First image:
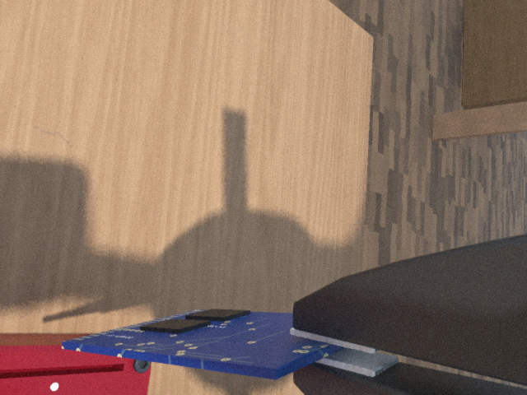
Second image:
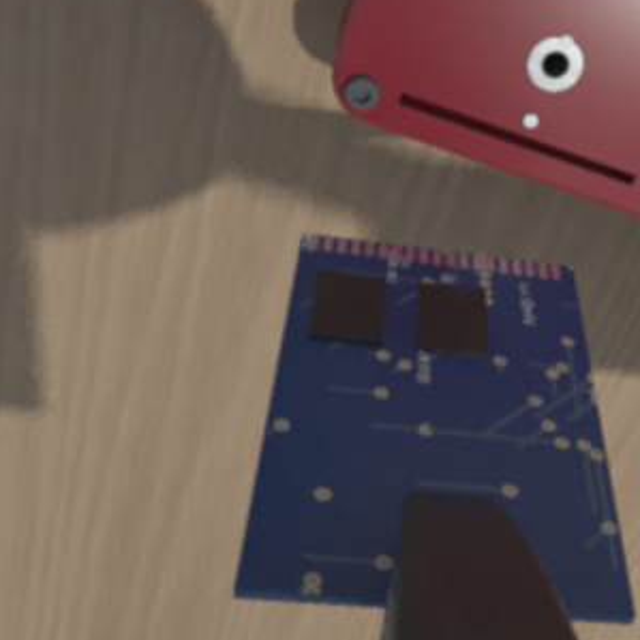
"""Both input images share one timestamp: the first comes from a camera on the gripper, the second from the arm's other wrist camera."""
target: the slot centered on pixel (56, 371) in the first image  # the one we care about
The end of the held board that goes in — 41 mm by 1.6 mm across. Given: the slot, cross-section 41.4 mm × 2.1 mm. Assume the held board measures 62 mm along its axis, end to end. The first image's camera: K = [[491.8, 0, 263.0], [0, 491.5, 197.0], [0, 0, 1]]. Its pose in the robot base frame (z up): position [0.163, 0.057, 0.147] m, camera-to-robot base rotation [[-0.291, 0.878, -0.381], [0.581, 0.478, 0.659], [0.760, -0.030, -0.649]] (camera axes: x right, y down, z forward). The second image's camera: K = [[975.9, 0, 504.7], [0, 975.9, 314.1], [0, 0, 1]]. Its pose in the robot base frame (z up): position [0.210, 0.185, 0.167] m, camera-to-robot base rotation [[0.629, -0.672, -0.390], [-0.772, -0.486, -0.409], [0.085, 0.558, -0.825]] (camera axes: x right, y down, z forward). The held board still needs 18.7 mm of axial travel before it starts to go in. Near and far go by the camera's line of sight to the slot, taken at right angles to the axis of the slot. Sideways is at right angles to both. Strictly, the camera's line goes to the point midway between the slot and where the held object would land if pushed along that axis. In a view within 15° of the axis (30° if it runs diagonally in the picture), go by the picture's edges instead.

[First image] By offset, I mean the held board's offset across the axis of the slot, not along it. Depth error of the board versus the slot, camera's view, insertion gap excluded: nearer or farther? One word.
farther
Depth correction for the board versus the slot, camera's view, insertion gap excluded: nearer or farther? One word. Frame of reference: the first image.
nearer
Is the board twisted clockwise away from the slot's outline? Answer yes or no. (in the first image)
No
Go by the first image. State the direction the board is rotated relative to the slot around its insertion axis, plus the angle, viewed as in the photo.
counterclockwise, 12°
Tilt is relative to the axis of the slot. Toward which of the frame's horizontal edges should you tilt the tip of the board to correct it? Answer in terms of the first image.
Toward the top edge
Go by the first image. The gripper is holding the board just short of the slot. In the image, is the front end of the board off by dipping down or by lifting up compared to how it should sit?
down
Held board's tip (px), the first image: (137, 326)
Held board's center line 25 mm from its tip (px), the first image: (204, 331)
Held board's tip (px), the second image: (439, 253)
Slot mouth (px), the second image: (521, 140)
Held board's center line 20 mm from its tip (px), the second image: (439, 339)
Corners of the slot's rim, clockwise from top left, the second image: (401, 92), (637, 175), (631, 186), (397, 103)
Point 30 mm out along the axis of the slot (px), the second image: (543, 231)
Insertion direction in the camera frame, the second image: [-0.09, -0.56, 0.83]
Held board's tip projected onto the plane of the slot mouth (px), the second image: (436, 196)
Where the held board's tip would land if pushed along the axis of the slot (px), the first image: (97, 317)
